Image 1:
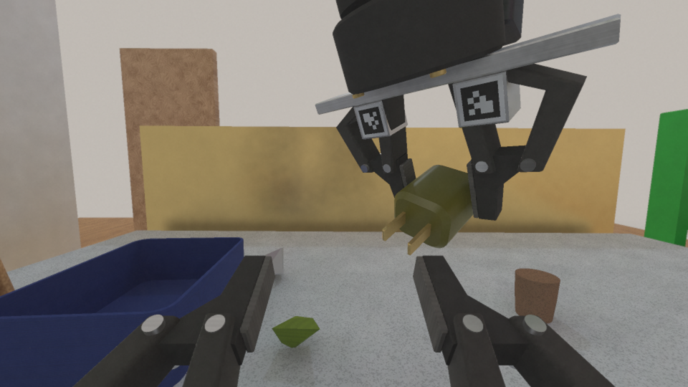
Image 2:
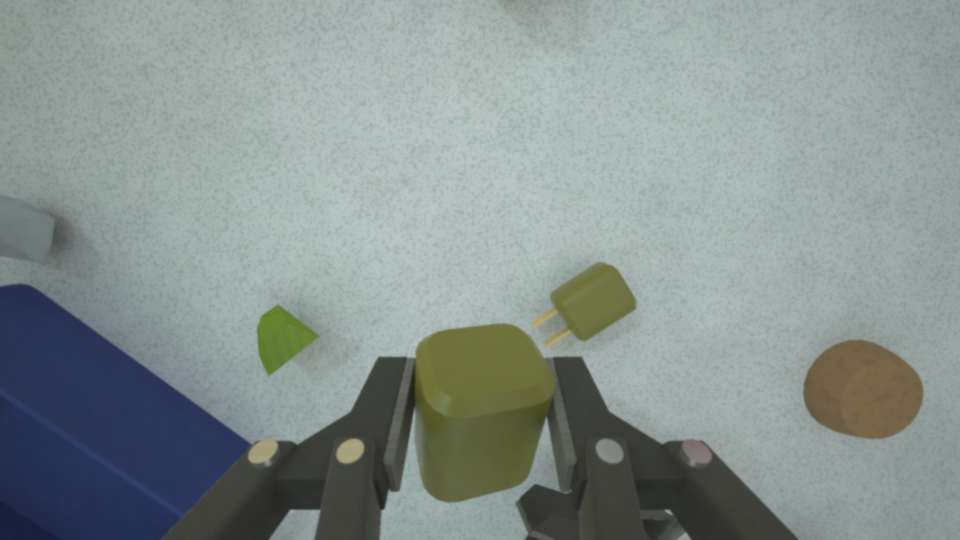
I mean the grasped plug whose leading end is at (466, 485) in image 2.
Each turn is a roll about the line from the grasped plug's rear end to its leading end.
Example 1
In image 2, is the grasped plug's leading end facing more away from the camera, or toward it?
away
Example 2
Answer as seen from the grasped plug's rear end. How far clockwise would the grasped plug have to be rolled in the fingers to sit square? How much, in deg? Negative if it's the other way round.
17
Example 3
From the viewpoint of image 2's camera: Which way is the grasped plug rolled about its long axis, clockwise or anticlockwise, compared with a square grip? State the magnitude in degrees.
17° anticlockwise
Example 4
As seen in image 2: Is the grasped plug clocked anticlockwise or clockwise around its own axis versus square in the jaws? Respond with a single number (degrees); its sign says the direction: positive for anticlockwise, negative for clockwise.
17
